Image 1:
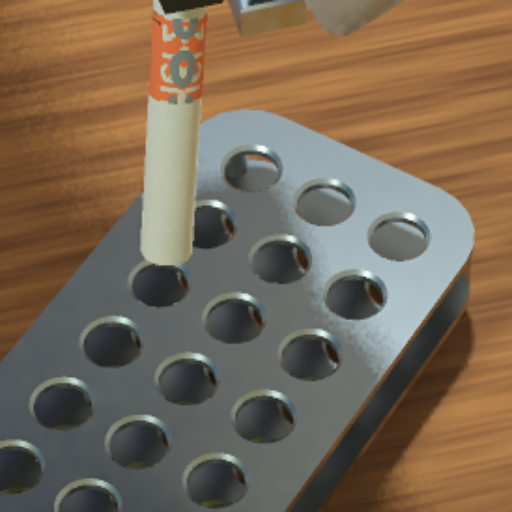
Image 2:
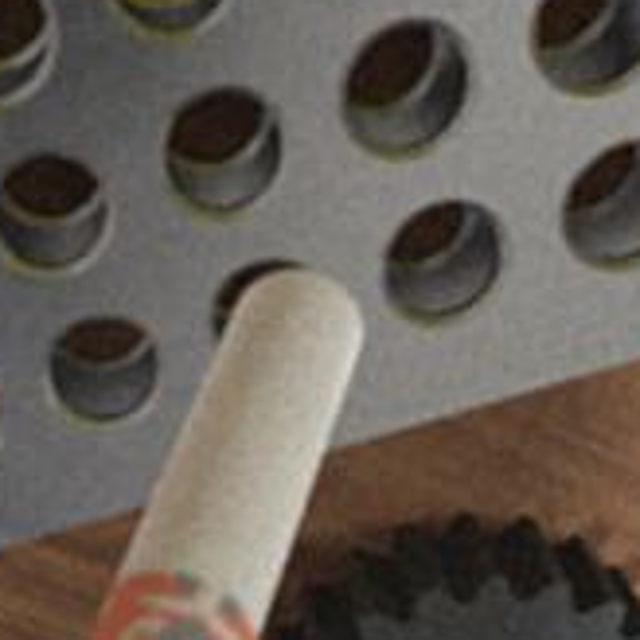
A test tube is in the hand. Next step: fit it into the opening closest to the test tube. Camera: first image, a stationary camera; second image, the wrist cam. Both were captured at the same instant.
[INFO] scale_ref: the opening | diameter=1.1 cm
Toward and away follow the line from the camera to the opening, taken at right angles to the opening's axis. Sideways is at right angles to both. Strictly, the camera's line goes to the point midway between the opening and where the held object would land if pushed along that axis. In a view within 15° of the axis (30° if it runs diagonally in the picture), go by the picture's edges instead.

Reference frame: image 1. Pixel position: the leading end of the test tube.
[166, 255]
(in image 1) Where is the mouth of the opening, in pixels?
[187, 379]
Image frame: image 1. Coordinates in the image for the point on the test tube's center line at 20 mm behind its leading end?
[171, 153]
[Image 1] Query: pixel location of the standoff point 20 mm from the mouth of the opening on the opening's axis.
[184, 314]
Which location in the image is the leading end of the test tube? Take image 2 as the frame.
[301, 318]
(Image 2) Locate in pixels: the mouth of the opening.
[223, 154]
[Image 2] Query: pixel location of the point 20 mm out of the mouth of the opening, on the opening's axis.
[244, 222]
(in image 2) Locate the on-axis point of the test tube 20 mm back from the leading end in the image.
[229, 501]
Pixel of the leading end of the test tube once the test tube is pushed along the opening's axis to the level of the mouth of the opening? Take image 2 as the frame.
[250, 169]
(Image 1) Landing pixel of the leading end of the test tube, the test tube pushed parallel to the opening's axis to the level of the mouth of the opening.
[172, 381]
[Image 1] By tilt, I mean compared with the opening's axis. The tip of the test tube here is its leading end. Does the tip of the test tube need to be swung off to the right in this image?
Yes.
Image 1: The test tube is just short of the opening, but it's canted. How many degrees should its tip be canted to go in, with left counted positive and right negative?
-5°
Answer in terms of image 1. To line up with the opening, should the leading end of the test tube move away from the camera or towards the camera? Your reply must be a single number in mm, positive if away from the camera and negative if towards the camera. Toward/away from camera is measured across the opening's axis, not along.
0.4
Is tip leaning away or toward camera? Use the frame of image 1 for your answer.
toward
